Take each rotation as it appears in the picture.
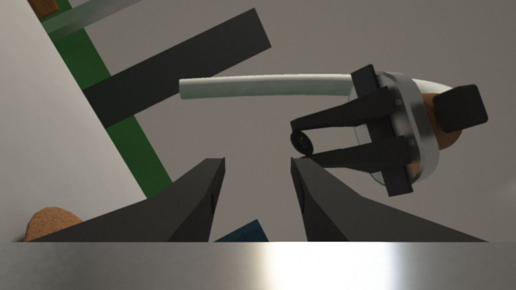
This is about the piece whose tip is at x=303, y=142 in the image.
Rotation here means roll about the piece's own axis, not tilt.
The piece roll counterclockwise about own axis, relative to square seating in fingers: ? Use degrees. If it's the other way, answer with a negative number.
+21
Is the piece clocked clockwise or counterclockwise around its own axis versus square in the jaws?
counterclockwise
